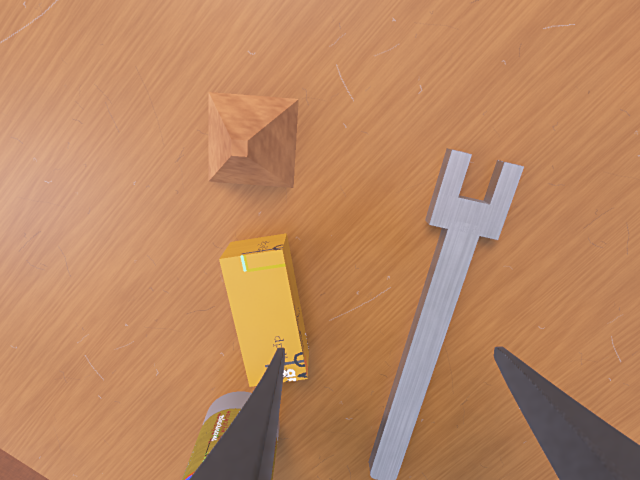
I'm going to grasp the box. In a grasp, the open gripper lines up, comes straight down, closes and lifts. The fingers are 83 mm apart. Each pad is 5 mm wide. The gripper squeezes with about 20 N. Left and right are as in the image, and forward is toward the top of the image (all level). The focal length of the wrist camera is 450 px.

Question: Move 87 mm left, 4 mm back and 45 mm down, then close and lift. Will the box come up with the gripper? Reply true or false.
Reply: false

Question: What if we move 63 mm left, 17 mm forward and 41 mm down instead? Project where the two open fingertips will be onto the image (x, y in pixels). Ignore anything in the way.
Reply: (158, 275) and (333, 274)

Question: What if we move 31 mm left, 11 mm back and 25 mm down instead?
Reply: (223, 344) and (404, 343)

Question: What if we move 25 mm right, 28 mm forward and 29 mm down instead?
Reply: (345, 263) and (534, 262)

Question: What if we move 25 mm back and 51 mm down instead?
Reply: (294, 343) and (453, 342)
